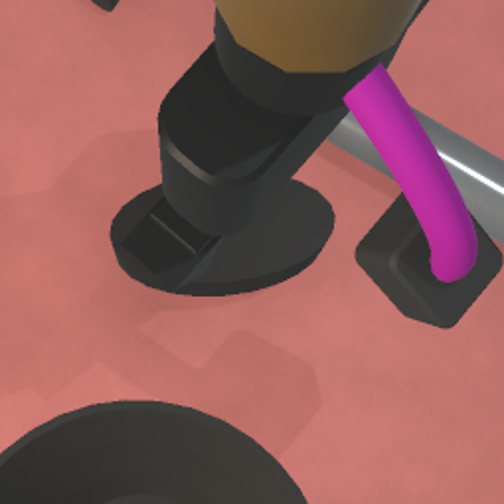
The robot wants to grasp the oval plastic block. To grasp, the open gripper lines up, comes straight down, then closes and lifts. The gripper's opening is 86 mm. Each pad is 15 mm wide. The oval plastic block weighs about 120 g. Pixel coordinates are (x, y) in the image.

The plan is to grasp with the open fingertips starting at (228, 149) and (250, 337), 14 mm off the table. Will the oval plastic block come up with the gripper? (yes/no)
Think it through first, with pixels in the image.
Way in: clear.
The fingers overlap it by 22 mm from their tips.
Width at the pads: 47 mm
Once gripped, the pads press on it head-on.
Weight: about 120 g
Center of mass: (221, 235), 8 mm horizontally from the middle of where it's gripped
The pads can hold that.
Answer: yes
